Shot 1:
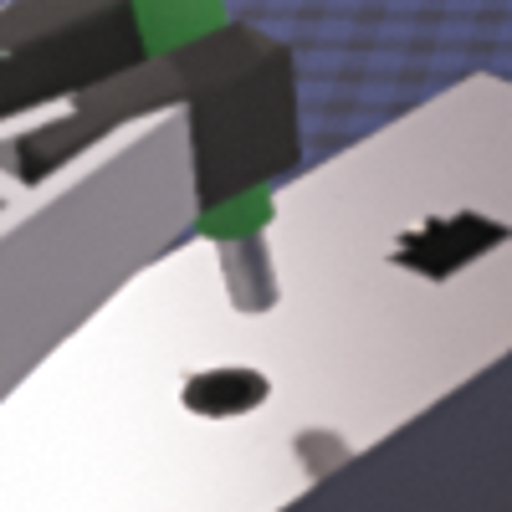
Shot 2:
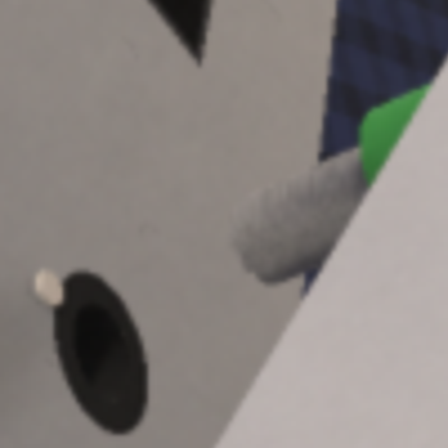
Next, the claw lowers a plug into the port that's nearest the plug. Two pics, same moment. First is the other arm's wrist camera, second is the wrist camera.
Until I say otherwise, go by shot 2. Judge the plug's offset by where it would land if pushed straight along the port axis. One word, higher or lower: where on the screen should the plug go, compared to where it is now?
lower
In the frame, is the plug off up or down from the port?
up
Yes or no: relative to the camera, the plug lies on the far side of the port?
Yes
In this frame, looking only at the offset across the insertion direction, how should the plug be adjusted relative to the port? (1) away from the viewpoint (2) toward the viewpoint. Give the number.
2
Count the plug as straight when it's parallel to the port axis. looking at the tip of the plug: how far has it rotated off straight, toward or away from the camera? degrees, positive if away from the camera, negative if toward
+5°
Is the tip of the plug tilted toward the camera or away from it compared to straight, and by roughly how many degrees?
Away from the camera, 5°
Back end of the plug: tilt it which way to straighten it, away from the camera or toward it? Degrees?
Away from the camera, 5°
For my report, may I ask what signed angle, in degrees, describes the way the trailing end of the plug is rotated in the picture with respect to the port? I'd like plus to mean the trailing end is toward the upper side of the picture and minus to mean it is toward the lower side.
+3°
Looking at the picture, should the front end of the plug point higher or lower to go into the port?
higher
